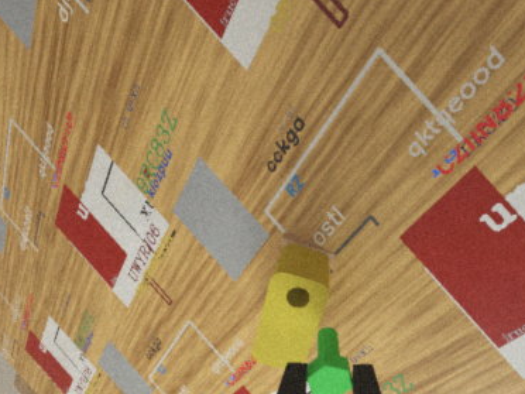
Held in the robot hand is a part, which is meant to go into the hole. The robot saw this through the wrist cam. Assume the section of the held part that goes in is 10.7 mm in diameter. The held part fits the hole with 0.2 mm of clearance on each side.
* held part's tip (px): [327, 335]
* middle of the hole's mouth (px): [298, 297]
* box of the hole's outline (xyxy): [286, 287, 309, 307]
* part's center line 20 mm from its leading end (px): [328, 360]
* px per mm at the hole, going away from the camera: 1.8
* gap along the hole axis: 1.5 mm
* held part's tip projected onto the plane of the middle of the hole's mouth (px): [327, 334]
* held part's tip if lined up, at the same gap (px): [297, 299]
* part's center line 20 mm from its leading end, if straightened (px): [327, 360]
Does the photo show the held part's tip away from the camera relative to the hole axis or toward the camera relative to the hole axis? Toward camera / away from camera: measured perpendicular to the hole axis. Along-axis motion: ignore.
away
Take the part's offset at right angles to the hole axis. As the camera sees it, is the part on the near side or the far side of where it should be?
the far side
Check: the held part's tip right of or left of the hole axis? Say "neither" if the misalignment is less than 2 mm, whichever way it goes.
right
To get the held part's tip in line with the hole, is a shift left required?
yes
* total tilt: 2°
